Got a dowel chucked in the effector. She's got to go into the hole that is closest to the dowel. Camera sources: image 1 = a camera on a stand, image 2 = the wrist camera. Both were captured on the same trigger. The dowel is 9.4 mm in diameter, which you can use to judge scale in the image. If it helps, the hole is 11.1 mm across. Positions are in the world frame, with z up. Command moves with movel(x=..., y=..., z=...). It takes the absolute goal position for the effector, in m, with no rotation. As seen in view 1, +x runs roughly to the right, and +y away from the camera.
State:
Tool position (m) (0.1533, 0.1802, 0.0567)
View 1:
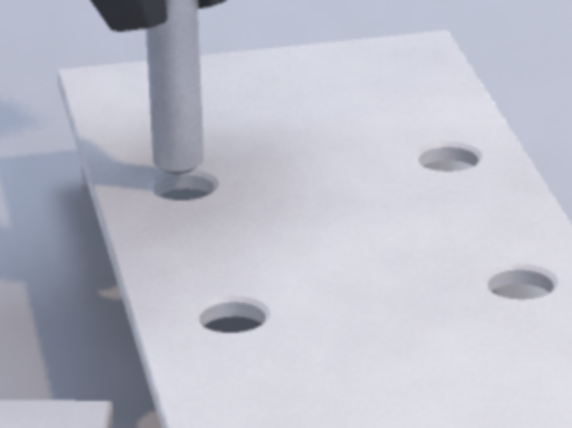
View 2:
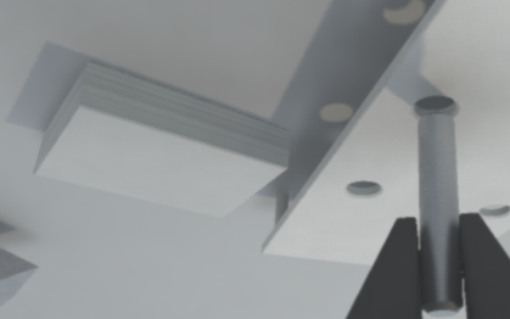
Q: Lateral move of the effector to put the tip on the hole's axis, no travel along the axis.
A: movel(x=0.1541, y=0.1792, z=0.0567)
